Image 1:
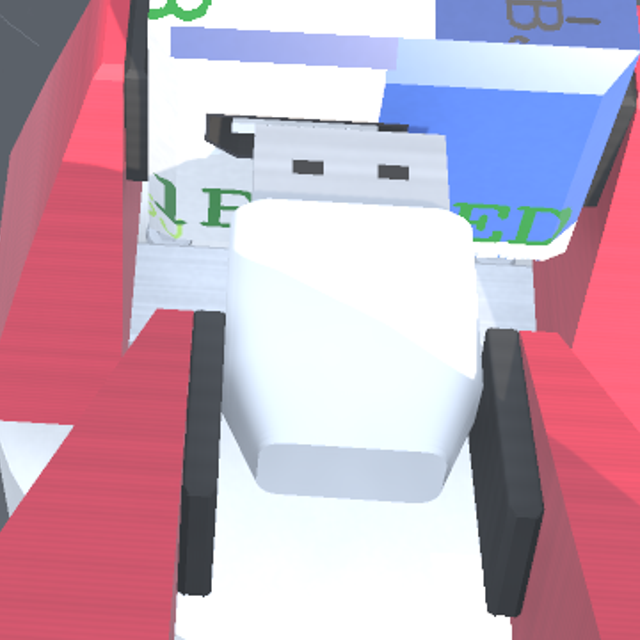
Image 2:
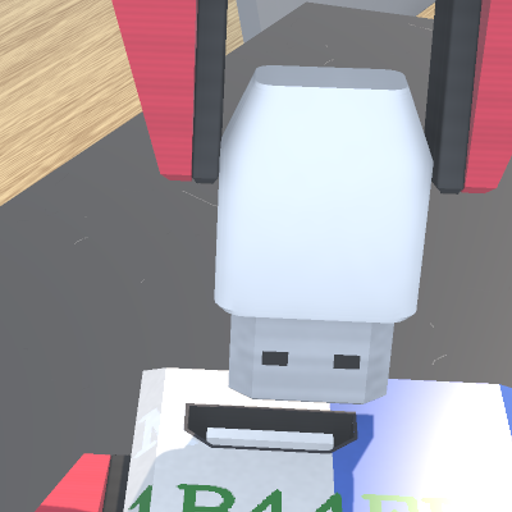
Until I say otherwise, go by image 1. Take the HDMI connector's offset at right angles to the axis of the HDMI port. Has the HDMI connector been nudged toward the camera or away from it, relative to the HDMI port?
Toward it

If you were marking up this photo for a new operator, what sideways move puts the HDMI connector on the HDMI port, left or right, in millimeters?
Left, 3.3 mm

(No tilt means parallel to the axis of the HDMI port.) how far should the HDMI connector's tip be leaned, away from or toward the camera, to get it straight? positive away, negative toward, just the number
-9°

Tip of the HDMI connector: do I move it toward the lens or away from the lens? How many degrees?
Toward the lens, 9°

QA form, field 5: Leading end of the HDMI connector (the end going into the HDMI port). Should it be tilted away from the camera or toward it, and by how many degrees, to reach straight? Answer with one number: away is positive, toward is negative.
-9°
